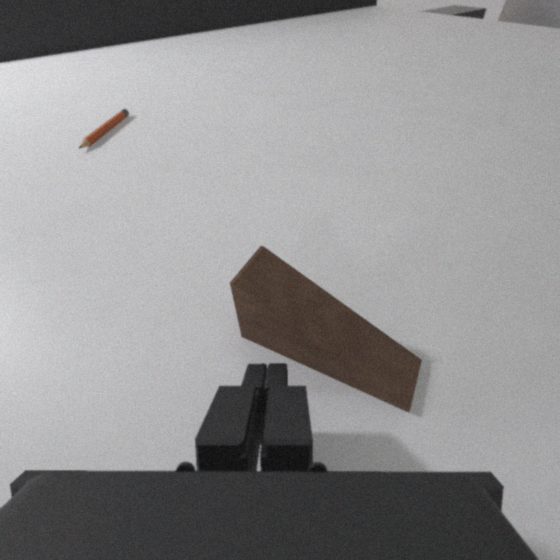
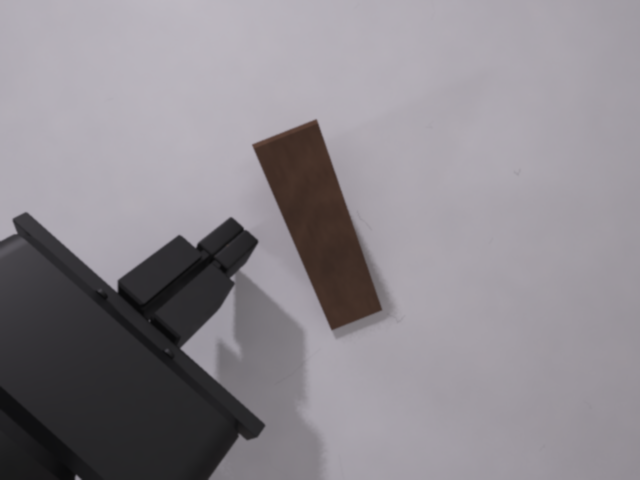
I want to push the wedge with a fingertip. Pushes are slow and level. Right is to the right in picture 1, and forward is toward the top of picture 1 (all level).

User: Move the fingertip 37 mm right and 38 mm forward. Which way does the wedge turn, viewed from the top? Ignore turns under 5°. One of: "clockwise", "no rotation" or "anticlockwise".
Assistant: anticlockwise

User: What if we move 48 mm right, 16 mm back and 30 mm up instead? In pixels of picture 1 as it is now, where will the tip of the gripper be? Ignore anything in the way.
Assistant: (396, 396)

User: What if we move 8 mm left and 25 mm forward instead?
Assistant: (254, 341)
